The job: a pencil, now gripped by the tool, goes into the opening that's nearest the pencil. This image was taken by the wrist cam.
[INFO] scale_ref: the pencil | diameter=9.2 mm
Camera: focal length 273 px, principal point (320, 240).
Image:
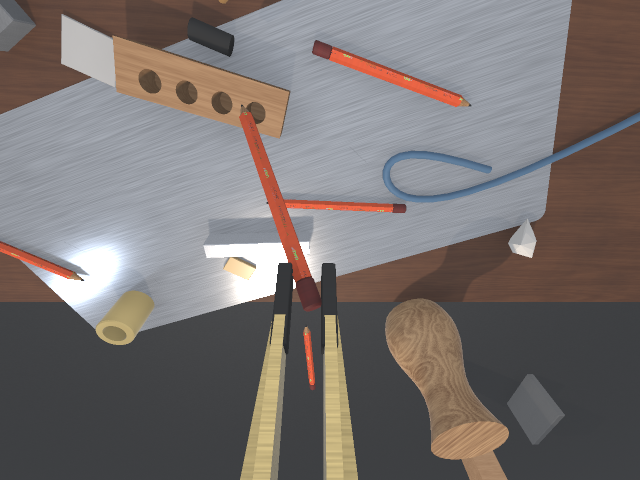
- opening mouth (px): (255, 113)
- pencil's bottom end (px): (241, 104)
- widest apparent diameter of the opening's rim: 23 px
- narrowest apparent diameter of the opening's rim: 20 px
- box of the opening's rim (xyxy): [245, 102, 265, 123]
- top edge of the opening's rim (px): (254, 101)
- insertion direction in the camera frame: [-0.05, -0.51, 0.86]
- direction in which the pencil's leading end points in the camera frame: [-0.35, -0.85, 0.39]
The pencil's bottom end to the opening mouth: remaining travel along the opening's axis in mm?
Unclear when looking along the axis: about 16 to 40 mm. A side view would settle it.
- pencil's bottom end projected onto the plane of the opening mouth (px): (249, 102)
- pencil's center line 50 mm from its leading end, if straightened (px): (221, 113)
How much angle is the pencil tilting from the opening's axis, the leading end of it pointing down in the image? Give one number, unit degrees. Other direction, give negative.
-33
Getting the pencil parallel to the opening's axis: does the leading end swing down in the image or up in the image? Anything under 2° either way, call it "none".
down
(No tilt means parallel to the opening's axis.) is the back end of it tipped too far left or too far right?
right
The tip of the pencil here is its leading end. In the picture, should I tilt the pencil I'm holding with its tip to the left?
No
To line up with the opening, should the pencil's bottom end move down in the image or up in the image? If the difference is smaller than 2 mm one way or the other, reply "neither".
down
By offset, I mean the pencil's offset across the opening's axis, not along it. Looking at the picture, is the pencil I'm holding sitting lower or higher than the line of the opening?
higher
